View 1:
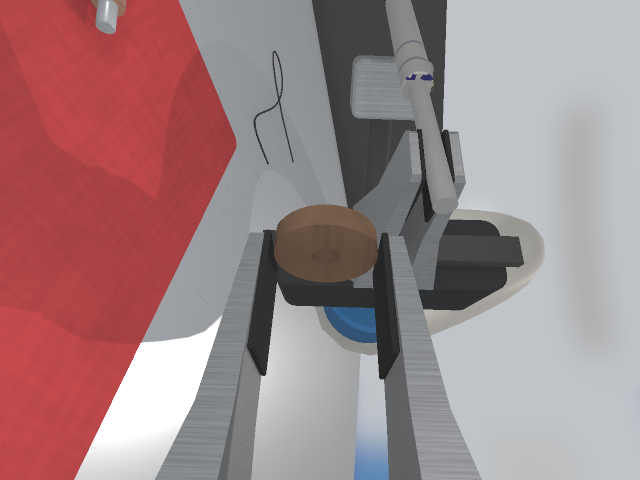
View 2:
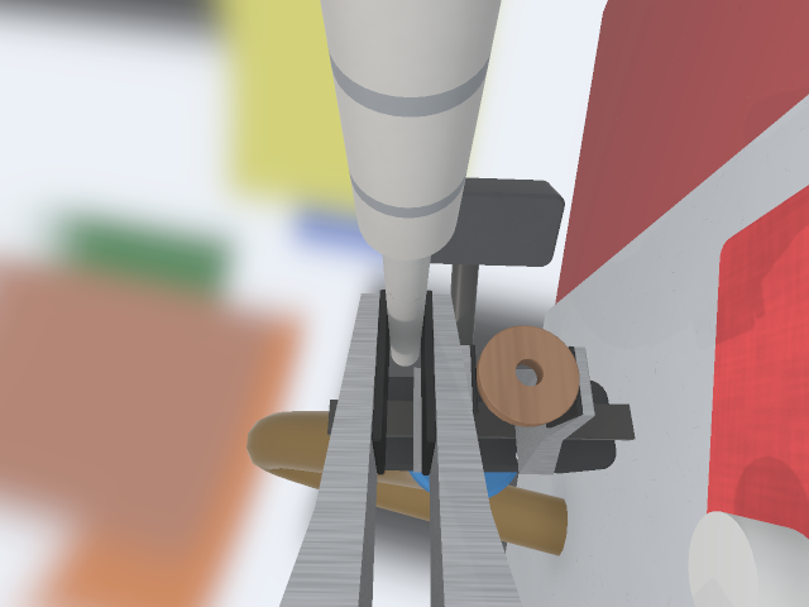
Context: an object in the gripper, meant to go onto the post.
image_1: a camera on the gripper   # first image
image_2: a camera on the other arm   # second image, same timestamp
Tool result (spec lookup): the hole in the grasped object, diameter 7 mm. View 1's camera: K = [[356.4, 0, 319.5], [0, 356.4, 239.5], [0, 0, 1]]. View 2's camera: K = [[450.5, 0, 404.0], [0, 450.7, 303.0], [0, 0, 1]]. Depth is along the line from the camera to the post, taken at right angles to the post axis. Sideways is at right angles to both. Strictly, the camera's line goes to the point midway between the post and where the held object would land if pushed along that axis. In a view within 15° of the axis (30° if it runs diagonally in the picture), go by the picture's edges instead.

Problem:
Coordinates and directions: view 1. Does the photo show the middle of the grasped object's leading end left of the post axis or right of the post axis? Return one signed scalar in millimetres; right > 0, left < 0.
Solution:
-30.7
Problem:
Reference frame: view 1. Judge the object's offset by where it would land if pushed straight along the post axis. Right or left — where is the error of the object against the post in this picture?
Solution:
Left
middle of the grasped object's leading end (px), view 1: (326, 236)
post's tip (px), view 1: (445, 205)
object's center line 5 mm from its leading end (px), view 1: (325, 253)
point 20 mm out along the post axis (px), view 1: (460, 271)
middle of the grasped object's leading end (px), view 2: (529, 372)
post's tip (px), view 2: (405, 352)
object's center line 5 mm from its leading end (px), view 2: (524, 377)
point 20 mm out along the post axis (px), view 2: (404, 373)
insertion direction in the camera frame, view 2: [0.00, -0.38, -0.92]
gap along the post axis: 9.8 mm
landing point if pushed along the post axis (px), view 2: (540, 362)
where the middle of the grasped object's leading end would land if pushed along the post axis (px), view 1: (326, 207)
